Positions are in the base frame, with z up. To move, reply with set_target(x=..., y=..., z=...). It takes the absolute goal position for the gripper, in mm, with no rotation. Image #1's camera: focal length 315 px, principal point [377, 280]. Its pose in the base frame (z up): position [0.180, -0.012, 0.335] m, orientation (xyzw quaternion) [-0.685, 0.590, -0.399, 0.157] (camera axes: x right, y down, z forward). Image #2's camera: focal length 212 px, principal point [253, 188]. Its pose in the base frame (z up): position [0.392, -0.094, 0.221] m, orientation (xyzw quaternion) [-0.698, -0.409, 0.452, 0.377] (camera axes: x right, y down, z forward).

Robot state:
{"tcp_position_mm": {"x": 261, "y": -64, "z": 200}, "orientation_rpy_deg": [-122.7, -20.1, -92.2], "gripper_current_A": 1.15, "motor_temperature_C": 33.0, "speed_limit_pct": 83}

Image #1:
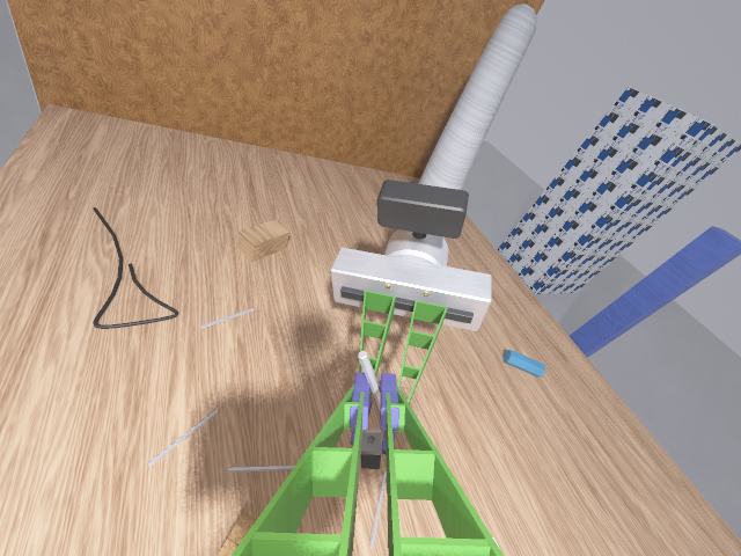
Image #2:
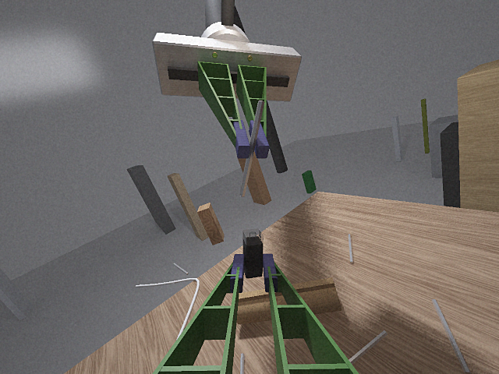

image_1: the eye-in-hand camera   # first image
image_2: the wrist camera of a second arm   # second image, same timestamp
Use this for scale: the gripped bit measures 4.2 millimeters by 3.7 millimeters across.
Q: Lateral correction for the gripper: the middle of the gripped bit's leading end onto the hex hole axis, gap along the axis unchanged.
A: set_target(x=260, y=-56, z=197)
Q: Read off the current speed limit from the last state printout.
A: 83%
